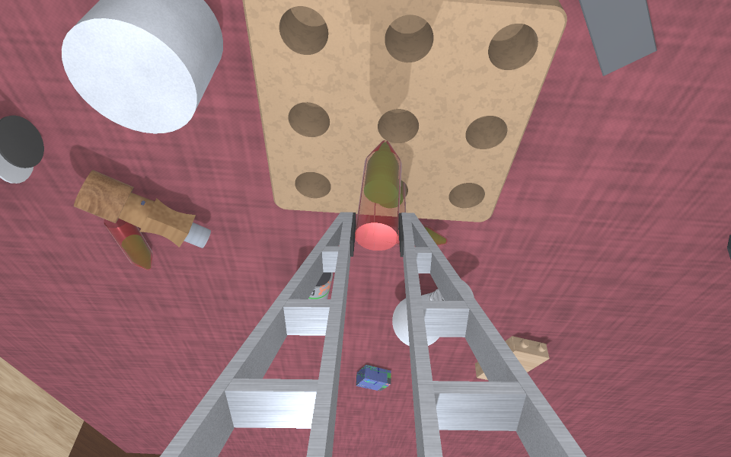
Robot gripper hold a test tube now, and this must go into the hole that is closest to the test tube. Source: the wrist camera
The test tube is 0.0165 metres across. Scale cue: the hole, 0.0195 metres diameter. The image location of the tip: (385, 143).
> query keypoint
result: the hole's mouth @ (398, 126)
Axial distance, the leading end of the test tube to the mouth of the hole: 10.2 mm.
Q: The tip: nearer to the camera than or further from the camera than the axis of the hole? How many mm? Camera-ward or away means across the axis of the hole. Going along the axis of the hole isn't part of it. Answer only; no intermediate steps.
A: Further, 2.0 mm
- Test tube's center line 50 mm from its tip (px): (377, 224)
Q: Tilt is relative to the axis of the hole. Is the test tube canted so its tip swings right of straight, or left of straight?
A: Right
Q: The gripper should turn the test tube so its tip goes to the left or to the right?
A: So the tip goes to the left.
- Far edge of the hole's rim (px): (397, 143)
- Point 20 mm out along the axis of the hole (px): (398, 154)
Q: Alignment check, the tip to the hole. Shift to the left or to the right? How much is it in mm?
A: Right, 6.0 mm
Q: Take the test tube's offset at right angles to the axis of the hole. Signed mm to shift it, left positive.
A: -6.0 mm
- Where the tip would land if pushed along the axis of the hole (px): (385, 130)
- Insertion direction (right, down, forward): [0.03, -0.77, 0.64]
